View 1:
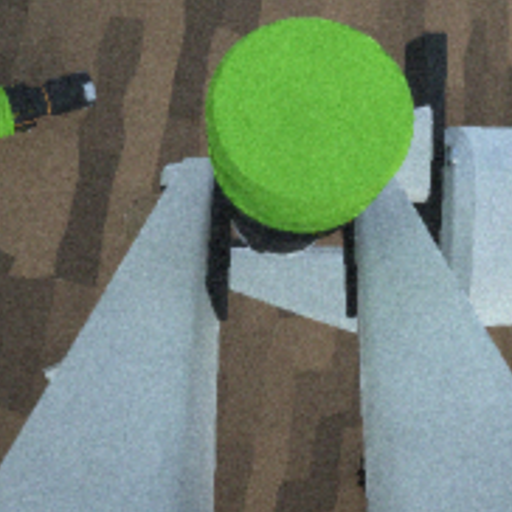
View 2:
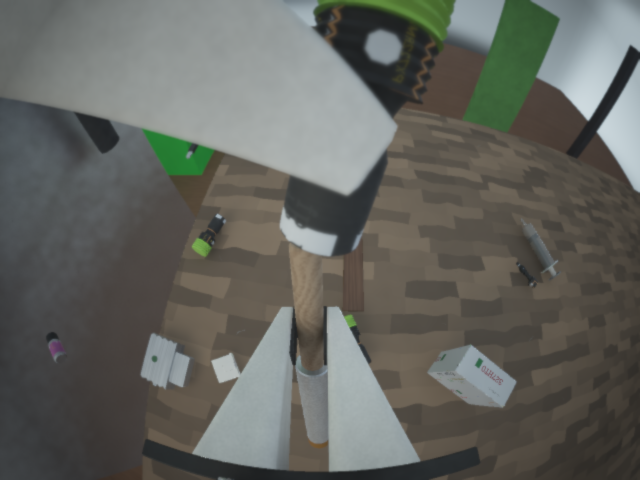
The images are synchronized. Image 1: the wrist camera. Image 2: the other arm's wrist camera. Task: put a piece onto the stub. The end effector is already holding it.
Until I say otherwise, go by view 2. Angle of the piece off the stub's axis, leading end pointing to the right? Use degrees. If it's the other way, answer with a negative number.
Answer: -15
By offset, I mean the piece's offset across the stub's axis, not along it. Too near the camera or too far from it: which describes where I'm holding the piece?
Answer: Too near the camera.
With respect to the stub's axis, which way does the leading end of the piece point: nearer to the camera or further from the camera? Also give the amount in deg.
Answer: further, 8 deg
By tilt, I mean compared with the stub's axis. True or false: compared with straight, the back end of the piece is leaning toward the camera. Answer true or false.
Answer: true
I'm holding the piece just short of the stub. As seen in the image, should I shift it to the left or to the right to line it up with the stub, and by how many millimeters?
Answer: To the left, 3.4 mm
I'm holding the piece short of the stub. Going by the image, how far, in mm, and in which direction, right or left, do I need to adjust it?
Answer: 3.4 mm, left
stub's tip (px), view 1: (148, 222)
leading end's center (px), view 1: (279, 211)
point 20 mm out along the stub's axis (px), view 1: (117, 228)
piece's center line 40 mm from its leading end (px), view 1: (304, 132)
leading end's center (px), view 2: (319, 232)
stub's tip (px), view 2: (305, 242)
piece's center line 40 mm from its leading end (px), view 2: (382, 15)
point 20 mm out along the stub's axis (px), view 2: (302, 176)
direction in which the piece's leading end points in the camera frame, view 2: [-0.25, 0.83, 0.49]
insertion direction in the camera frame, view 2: [0.02, 0.91, 0.40]
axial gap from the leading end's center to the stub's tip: 14.1 mm
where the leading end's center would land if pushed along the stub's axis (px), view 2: (320, 292)
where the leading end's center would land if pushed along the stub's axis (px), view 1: (284, 208)
